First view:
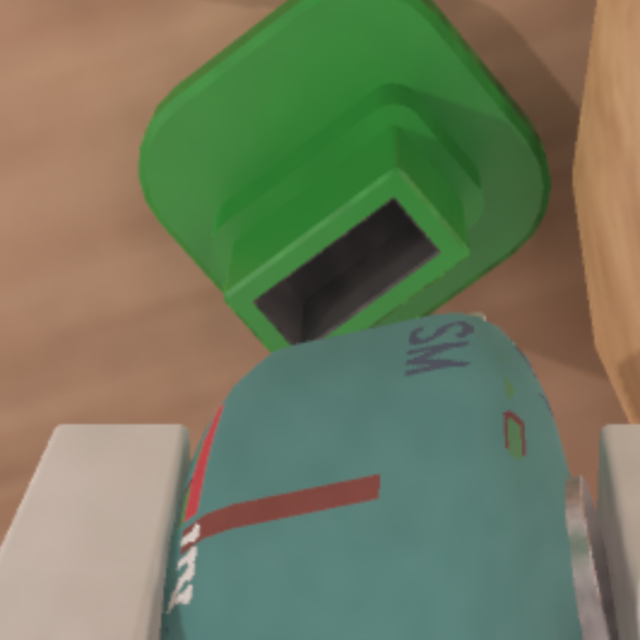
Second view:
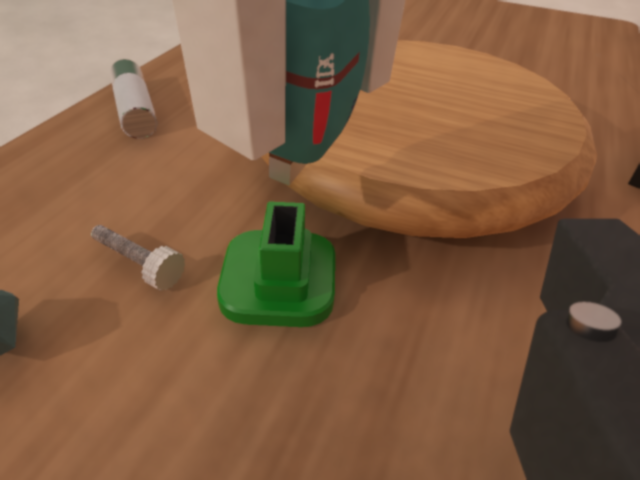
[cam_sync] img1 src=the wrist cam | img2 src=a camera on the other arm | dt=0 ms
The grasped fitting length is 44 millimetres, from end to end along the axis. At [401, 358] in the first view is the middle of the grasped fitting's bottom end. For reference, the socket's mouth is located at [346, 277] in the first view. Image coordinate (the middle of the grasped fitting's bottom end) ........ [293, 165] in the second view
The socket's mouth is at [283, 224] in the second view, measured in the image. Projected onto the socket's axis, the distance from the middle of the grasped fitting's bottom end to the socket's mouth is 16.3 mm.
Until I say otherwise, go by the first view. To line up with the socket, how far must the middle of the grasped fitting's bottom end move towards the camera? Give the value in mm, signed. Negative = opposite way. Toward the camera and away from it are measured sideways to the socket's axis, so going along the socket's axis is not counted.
0
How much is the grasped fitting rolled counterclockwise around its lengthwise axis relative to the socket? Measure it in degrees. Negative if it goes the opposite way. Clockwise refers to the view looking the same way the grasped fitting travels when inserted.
-23.2
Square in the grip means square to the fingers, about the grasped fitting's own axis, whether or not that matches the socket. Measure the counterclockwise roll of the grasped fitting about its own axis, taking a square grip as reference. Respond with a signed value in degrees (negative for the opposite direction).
14.9
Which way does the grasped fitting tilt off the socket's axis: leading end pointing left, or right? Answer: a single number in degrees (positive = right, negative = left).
2.5
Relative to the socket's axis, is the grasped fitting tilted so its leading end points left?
No
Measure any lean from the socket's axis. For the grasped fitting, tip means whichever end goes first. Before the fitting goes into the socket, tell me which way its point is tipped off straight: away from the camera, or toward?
Toward
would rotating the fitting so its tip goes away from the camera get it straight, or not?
yes
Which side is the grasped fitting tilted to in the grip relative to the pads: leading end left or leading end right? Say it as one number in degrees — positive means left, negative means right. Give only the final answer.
-1.3
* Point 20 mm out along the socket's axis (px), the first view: [344, 386]
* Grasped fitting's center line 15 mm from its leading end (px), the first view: [396, 477]
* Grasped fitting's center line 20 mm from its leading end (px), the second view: [297, 95]
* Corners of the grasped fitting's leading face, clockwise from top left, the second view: [296, 147], [314, 154], [289, 185], [270, 177]
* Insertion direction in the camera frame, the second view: [-0.04, 0.74, 0.67]
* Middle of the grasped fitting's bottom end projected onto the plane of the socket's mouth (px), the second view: [293, 215]
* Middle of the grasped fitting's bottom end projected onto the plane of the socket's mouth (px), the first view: [396, 271]
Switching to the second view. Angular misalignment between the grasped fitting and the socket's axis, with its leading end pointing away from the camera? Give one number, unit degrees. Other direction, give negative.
6.1
